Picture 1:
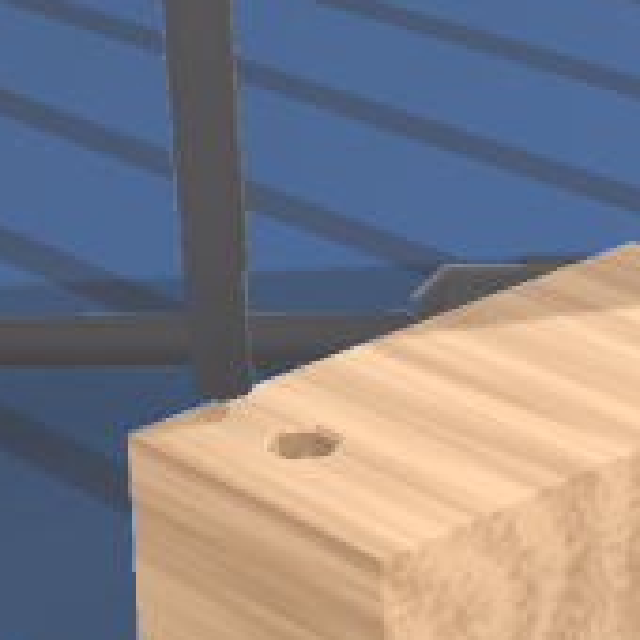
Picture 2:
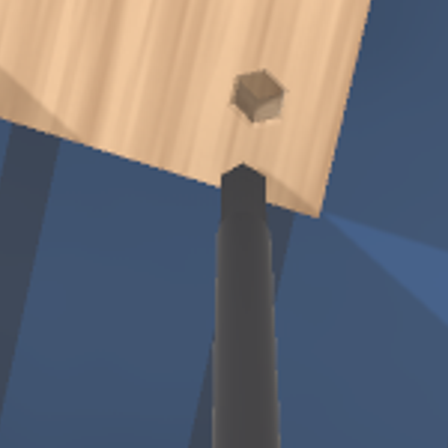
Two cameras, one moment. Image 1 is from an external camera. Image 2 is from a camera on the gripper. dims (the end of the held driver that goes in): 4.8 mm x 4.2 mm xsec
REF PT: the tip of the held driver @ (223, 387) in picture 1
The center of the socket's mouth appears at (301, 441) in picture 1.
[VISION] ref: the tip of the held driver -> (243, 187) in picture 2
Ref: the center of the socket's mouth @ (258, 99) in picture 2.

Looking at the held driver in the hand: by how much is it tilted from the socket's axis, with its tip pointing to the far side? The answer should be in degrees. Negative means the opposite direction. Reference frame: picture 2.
+2.8
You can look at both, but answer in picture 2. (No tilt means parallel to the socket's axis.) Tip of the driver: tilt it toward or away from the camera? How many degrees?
Toward, 2.8°
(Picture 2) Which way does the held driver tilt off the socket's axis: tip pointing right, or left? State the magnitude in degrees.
left, 4.8°
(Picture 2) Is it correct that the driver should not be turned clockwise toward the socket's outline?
No
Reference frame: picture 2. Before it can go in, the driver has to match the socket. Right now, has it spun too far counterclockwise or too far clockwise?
counterclockwise
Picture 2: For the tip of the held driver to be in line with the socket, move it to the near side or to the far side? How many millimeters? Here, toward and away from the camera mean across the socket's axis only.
near side, 7.9 mm
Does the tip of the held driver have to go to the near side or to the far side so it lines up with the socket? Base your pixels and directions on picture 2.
near side
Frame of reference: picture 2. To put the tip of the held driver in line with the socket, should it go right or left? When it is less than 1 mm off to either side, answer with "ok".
ok
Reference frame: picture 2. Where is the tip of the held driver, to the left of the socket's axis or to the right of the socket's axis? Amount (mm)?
left, 0.1 mm
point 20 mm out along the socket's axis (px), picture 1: (293, 172)
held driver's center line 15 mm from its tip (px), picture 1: (210, 199)
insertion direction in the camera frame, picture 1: [0.05, 0.95, 0.30]
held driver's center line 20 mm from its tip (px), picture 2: (244, 299)
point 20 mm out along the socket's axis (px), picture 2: (241, 203)
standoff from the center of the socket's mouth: 1.6 mm
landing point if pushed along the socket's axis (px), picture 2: (244, 178)
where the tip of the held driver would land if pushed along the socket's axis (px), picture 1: (224, 408)
